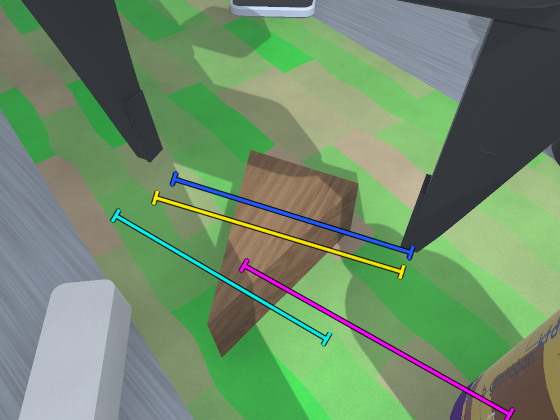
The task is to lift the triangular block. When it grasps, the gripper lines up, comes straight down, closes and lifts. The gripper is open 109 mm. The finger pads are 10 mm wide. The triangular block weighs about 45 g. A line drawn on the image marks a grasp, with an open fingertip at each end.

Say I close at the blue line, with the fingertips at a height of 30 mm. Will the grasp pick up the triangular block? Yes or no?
Yes
